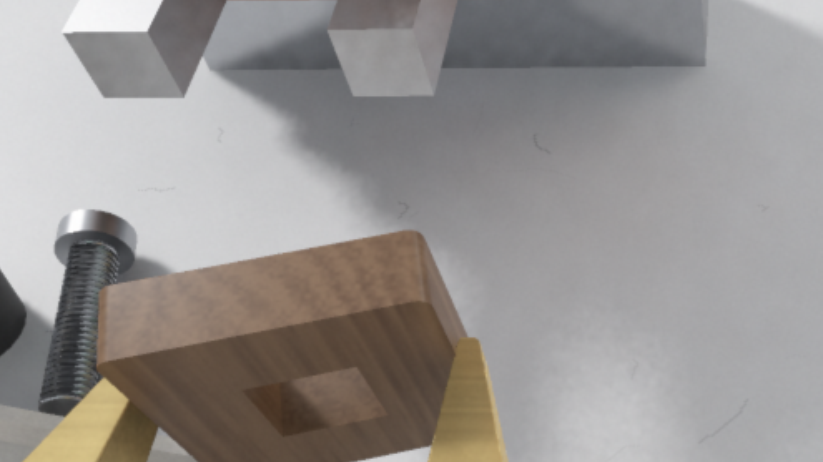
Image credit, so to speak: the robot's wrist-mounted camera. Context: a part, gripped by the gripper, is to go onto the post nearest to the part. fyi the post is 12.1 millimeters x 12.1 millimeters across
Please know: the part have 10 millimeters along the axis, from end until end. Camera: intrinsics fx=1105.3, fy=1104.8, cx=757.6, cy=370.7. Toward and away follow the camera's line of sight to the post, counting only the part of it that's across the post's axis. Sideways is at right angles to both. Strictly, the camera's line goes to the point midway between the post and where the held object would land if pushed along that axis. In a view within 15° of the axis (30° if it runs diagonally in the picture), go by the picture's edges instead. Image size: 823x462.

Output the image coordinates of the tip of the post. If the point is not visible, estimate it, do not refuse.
(382, 63)
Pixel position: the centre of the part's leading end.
(313, 334)
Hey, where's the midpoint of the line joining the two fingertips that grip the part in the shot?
(318, 348)
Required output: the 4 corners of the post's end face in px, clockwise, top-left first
(326, 29), (412, 29), (433, 95), (353, 96)
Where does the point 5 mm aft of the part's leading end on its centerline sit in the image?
(315, 369)
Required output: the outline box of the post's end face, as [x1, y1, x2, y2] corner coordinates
[326, 29, 433, 96]
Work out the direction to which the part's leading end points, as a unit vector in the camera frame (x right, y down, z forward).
[-0.24, -0.86, 0.45]
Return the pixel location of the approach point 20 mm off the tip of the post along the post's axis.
(353, 161)
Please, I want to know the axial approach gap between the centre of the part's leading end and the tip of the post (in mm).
47.4 mm
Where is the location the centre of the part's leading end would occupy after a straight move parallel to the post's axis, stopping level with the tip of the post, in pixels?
(387, 76)
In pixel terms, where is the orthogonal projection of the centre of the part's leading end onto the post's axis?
(305, 322)
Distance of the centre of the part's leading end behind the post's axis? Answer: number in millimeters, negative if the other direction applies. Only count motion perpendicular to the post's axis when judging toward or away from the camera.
2.0
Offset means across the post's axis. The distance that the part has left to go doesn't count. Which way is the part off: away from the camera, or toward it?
away
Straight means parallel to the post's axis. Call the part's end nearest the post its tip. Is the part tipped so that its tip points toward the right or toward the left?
Its tip points toward the left.
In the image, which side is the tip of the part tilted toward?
Left
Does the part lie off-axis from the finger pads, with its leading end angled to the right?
No
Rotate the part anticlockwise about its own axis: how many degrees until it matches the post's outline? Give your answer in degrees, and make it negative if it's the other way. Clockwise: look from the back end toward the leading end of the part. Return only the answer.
0.6
